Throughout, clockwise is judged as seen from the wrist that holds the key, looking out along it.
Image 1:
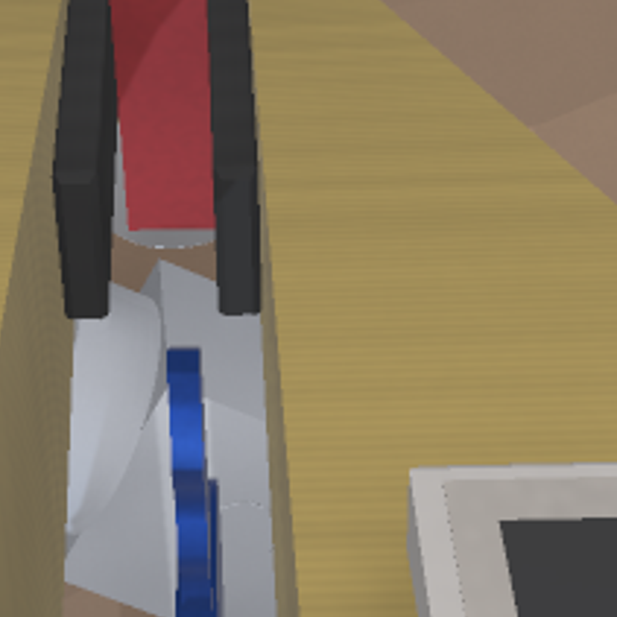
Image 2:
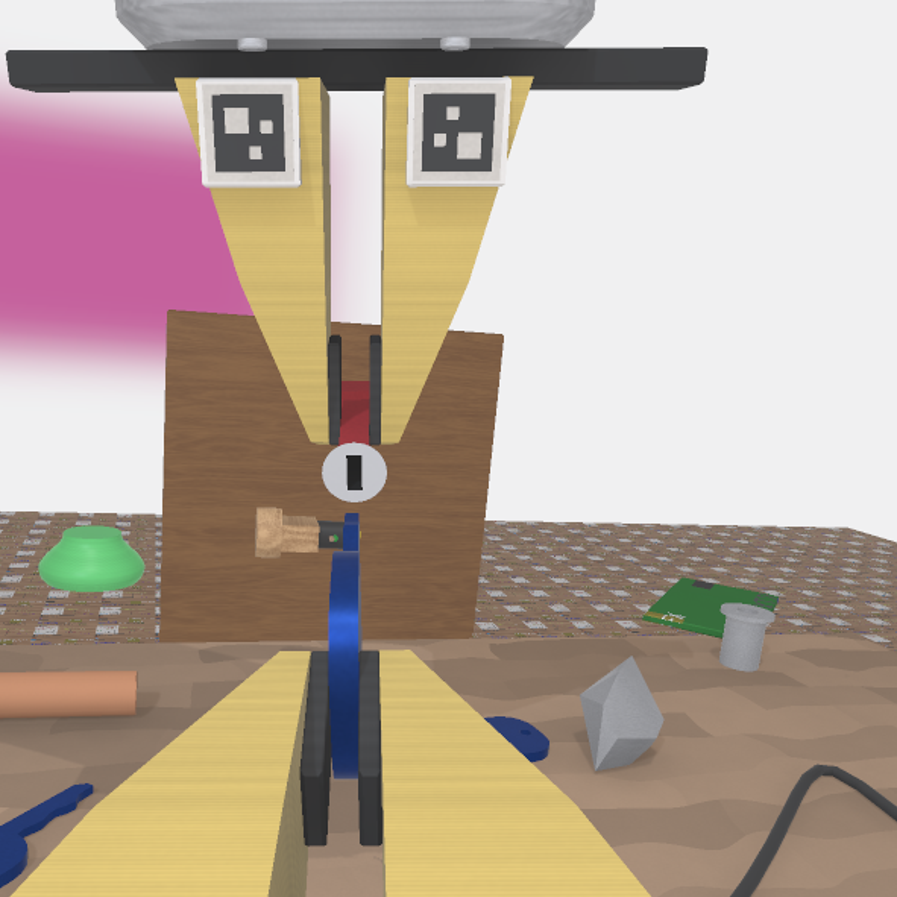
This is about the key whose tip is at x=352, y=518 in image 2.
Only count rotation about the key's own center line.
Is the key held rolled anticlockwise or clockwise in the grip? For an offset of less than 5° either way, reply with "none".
none
